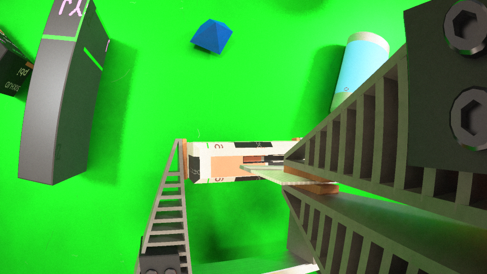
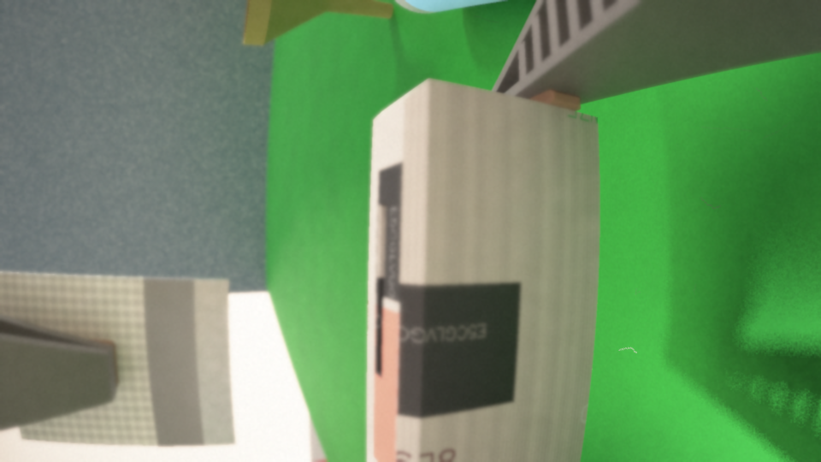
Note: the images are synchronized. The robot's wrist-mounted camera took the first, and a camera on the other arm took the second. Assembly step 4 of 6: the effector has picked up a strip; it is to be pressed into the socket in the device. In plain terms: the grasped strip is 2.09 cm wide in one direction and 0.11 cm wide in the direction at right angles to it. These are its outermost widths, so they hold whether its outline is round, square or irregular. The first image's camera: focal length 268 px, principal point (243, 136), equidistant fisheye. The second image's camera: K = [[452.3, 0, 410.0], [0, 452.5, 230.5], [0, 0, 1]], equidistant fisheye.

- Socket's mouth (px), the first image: (269, 158)
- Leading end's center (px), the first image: (269, 167)
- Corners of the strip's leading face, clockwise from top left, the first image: (239, 164), (296, 165), (296, 169), (239, 168)
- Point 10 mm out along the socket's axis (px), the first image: (280, 160)
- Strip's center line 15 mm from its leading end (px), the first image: (291, 174)
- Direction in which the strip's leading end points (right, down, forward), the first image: [-0.33, -0.03, 0.94]
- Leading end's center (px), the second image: (230, 366)
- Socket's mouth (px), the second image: (379, 291)
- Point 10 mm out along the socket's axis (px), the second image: (303, 292)
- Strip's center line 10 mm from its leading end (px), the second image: (148, 366)
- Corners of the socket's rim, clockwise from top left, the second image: (379, 205), (385, 204), (381, 376), (375, 371)
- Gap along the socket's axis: 19.1 mm
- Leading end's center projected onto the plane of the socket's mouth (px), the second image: (381, 359)
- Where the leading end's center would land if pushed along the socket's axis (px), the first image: (249, 162)
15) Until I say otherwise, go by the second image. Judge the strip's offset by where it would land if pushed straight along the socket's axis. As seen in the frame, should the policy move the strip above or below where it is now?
Above
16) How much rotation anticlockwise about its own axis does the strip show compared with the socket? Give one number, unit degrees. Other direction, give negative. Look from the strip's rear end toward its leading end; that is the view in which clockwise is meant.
-3.7
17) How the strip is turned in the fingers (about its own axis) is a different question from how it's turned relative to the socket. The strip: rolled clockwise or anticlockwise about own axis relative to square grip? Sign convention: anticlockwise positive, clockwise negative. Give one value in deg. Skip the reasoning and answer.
0.0
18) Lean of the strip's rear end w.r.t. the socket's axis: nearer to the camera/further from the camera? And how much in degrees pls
1.8° nearer
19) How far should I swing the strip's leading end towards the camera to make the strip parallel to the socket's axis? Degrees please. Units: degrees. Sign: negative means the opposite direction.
1.8
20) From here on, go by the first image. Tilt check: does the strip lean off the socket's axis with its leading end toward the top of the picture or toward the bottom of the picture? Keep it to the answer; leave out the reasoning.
Up
